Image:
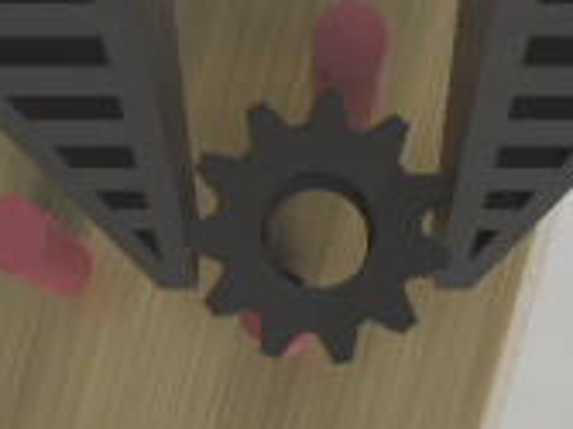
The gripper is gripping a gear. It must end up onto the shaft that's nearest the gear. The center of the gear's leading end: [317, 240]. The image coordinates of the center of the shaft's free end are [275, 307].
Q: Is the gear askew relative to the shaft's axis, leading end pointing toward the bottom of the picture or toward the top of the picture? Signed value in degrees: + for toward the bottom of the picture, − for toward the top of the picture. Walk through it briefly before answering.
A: Leading end at [317, 240]
10 mm back along its center line: [317, 234]
If it were straight, that would be at [317, 225]
The difference has a component of 8.2 px toward the bottom of the picture
At about 8.77 px/mm, that's 8.2 / 8.77 = 0.9 mm
Its rear end leans asin(0.9 / 10) = 5° that way, so its leading end points toward the top of the picture
Answer: -5

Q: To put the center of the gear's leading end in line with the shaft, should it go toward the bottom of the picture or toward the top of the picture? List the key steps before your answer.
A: Leading end at [317, 240], shaft at [275, 307]
Gap along the axis ≈ 1.5 mm
Pushed straight on, it lands at [317, 242]
Its miss has a component of 64.7 px toward the top of the picture
Scale that way ≈ 7.98 px/mm
Offset = 64.7 / 7.98 = 8.1 mm
Answer: Down

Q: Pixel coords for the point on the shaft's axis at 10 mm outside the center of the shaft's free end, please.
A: [272, 298]

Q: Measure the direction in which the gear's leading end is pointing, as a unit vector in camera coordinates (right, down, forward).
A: [0.00, -0.11, 0.99]
